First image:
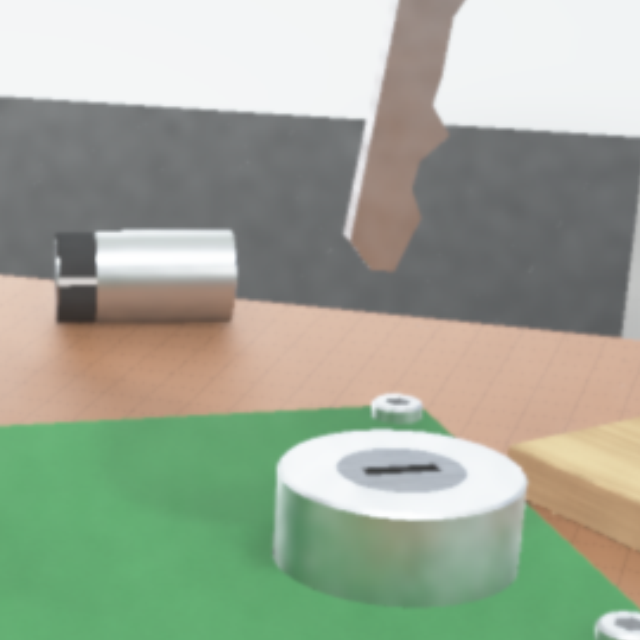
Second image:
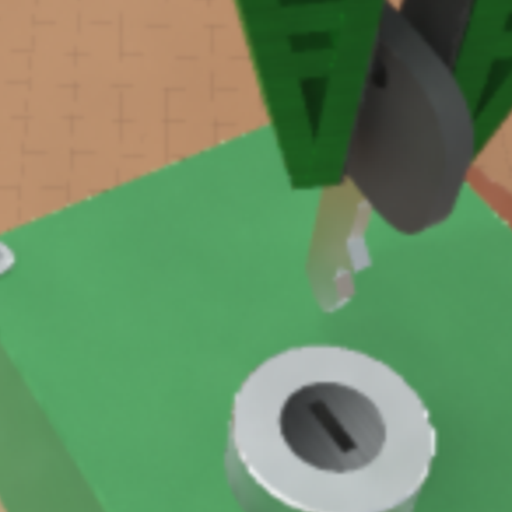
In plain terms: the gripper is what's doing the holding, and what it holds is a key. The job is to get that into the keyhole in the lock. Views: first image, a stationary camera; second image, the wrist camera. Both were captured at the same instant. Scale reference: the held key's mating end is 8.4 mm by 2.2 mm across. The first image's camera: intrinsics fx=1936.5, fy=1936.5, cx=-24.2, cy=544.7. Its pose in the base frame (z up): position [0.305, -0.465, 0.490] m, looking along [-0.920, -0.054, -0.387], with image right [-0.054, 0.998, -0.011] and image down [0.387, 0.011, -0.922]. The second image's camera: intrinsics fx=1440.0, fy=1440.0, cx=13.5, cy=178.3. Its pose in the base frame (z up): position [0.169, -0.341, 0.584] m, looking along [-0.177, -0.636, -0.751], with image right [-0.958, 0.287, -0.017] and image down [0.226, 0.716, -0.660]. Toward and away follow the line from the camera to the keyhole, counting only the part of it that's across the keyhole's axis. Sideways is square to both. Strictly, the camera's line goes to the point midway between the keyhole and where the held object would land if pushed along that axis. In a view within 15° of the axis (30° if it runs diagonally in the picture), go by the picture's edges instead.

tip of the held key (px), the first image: [379, 266]
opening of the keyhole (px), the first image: [401, 469]
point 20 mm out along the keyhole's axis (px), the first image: [415, 295]
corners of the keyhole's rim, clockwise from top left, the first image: [360, 468], [434, 464], [442, 471], [367, 475]
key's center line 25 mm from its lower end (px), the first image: [429, 29]
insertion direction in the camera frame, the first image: [0.01, 0.92, 0.39]
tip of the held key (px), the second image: [327, 302]
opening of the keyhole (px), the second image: [332, 426]
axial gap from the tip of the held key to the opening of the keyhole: 23.8 mm
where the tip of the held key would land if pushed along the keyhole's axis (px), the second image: [302, 404]
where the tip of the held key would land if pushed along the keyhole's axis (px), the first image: [364, 477]

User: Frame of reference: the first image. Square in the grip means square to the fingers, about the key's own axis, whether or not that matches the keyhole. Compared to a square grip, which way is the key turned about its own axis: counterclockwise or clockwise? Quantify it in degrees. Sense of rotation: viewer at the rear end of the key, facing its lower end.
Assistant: counterclockwise, 19 degrees

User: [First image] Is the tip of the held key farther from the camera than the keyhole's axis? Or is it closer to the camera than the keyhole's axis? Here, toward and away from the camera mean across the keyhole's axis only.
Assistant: closer

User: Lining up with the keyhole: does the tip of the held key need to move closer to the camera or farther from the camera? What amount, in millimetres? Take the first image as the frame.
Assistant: farther, 3.1 mm

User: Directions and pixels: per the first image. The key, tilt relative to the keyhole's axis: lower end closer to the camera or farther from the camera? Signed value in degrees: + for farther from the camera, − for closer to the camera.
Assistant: 3

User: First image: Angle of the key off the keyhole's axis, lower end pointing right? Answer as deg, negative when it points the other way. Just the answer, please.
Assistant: -7

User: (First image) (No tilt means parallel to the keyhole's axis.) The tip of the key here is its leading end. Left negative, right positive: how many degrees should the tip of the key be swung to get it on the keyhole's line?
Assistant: 7°

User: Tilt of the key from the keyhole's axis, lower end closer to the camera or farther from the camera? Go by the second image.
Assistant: farther

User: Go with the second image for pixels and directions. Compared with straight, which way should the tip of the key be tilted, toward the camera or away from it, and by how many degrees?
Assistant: Toward the camera, 8°
